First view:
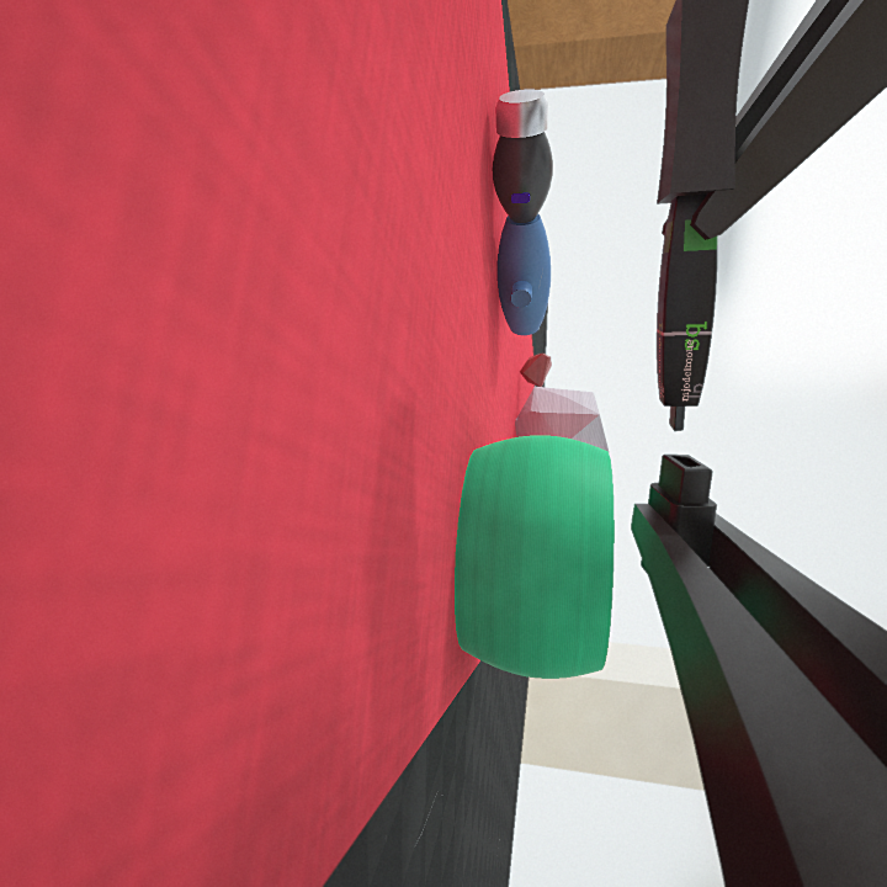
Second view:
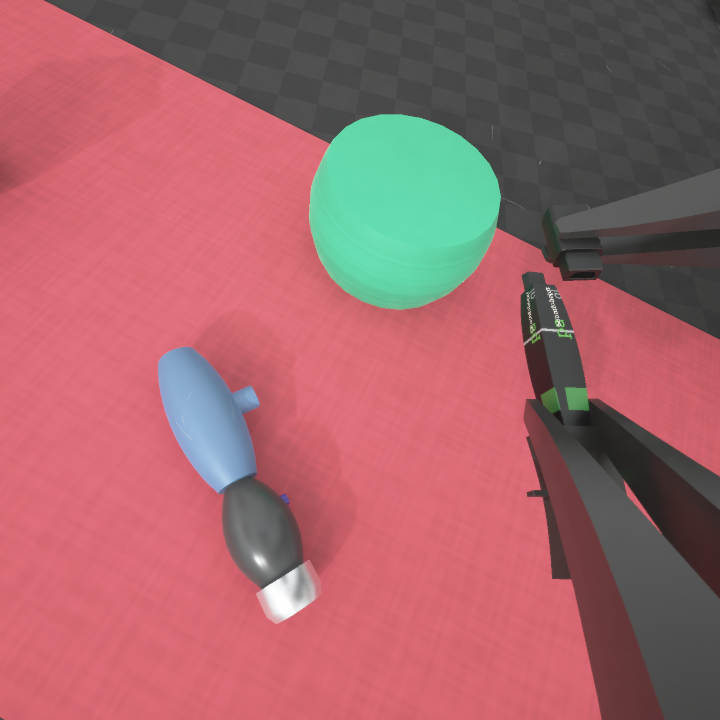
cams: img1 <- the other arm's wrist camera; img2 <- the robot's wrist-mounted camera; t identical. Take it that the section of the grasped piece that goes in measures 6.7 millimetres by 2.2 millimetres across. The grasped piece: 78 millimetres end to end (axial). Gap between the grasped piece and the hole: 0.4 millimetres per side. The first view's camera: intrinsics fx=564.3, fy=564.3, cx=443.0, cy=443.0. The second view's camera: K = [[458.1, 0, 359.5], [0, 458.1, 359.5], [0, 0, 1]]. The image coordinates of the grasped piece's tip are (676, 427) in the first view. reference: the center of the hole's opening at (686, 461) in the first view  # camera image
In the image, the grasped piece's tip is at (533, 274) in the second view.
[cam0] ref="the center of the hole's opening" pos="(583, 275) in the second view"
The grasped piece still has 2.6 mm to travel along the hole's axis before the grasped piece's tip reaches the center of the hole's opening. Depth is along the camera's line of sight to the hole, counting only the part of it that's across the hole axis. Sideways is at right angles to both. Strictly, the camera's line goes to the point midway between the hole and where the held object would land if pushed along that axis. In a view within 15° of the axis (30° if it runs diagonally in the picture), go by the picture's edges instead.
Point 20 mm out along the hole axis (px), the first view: (701, 353)
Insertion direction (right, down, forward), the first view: [-0.02, 0.97, 0.26]
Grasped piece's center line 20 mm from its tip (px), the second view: (547, 337)
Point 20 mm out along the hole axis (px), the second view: (600, 333)
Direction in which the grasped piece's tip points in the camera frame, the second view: [-0.03, -0.91, 0.41]
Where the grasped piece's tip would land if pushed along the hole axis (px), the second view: (532, 267)
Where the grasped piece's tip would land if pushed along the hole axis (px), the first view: (675, 439)

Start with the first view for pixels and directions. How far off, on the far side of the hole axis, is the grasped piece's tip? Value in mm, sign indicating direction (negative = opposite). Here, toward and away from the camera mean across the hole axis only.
17

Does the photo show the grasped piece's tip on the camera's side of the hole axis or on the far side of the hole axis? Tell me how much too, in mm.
17 mm to the far side

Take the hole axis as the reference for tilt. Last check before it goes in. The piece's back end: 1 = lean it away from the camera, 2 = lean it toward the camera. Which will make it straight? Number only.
1

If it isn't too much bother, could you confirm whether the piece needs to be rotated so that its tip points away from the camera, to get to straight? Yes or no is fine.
No

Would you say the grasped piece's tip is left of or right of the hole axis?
Left

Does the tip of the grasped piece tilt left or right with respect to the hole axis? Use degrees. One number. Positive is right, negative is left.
3

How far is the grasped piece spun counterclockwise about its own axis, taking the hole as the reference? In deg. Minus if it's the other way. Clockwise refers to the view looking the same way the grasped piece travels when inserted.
-13

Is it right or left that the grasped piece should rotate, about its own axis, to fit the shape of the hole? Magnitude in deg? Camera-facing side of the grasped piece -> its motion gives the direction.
13 deg right

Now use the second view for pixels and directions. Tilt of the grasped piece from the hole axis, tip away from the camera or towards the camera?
Towards
